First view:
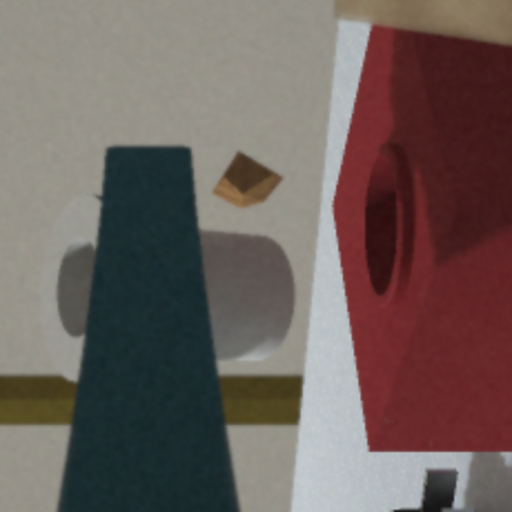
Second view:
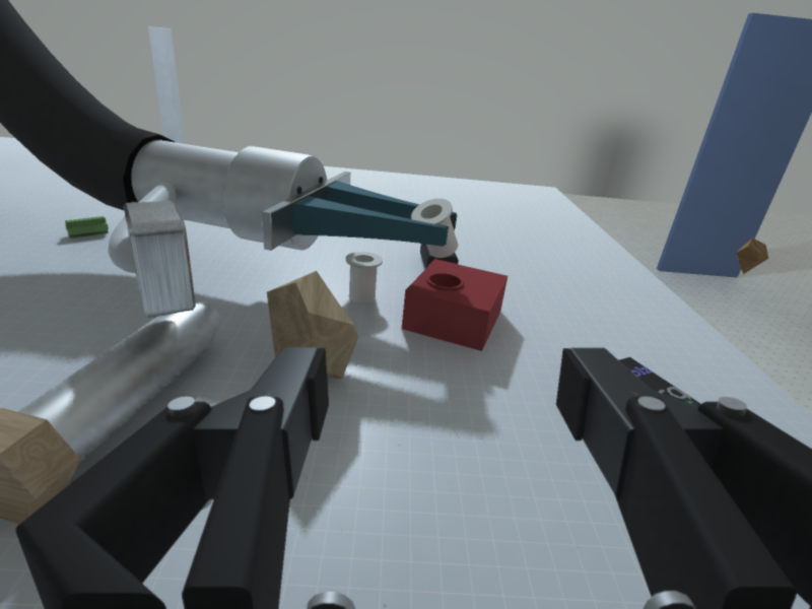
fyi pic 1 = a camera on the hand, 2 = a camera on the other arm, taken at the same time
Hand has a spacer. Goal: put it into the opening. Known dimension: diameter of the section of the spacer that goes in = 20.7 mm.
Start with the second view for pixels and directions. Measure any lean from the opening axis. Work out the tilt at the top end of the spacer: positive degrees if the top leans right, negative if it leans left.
-21°
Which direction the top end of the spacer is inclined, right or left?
It is inclined to the left.
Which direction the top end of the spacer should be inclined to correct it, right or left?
It should be inclined to the right.
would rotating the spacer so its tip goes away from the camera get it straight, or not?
no
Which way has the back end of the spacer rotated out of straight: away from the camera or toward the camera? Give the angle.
Toward the camera, 22°
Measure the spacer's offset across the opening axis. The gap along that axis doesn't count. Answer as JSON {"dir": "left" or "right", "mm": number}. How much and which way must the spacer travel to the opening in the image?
{"dir": "right", "mm": 4.1}
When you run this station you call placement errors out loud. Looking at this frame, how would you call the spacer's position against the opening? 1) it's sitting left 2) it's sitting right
1
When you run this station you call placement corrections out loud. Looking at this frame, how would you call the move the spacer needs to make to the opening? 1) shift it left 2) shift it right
2
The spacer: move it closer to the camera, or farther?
Closer
